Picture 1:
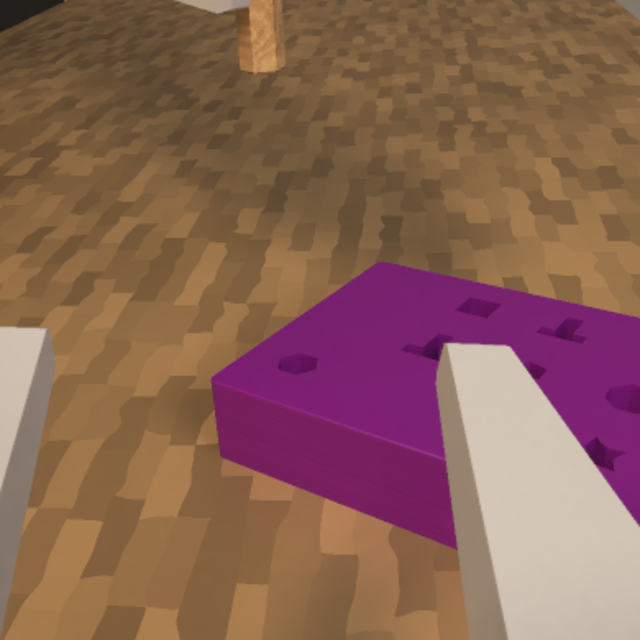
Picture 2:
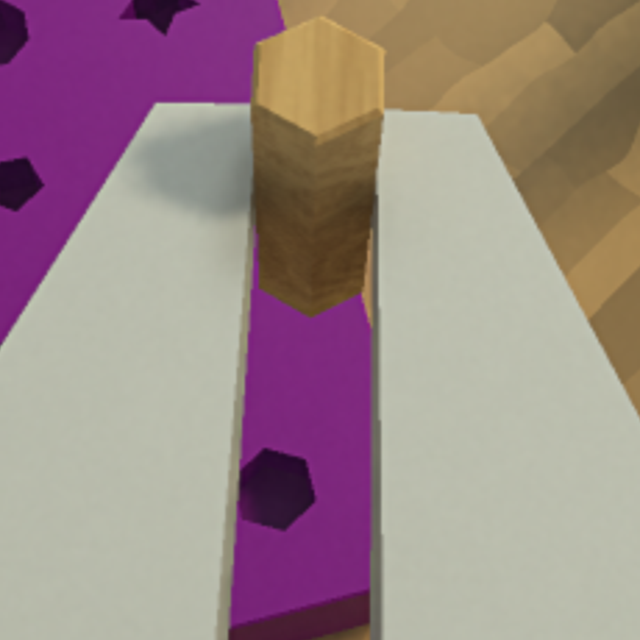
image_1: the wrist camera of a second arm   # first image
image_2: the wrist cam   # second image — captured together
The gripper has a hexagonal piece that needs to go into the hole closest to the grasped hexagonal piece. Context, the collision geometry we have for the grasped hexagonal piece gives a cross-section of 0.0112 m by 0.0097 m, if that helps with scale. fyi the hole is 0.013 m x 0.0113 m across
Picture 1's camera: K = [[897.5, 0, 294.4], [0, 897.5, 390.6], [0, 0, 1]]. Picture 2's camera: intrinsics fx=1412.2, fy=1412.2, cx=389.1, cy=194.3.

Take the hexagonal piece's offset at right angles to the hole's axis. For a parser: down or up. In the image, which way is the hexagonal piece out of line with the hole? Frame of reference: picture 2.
down

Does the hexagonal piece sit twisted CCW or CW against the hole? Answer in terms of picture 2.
It sits twisted 15.7° CW.

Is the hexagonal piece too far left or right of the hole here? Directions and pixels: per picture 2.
right

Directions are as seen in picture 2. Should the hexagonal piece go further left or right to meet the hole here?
left

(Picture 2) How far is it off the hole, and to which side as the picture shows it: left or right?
4.5 mm to the right
